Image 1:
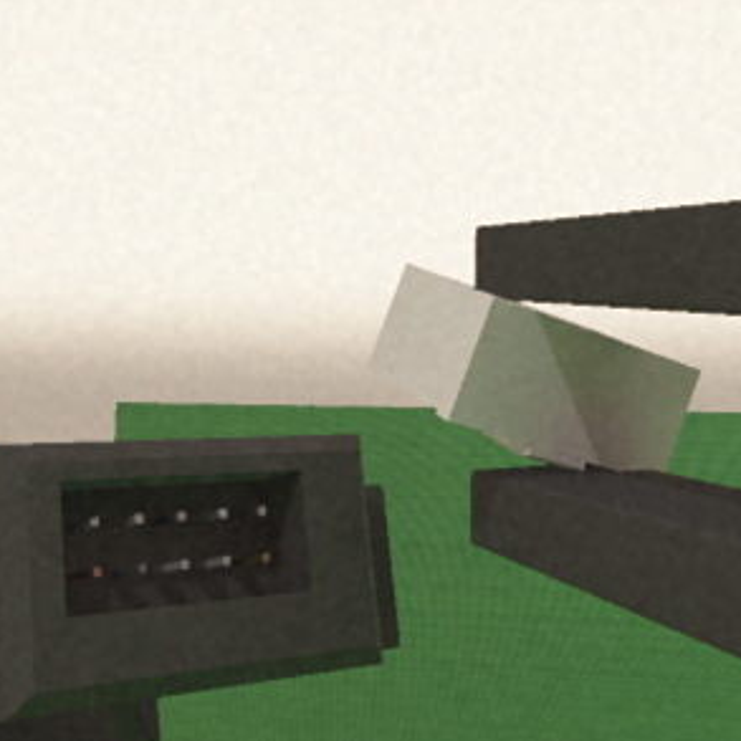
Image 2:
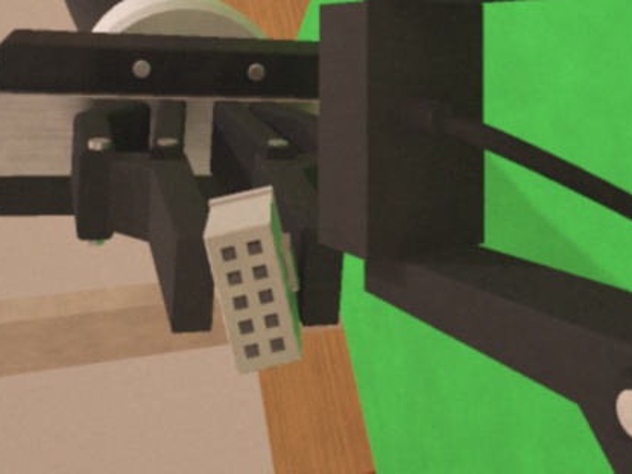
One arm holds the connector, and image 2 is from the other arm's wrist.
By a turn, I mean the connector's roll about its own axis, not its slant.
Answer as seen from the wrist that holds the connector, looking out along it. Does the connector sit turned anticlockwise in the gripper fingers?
No
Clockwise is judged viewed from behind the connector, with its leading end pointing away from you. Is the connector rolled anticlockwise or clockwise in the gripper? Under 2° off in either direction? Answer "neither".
Clockwise
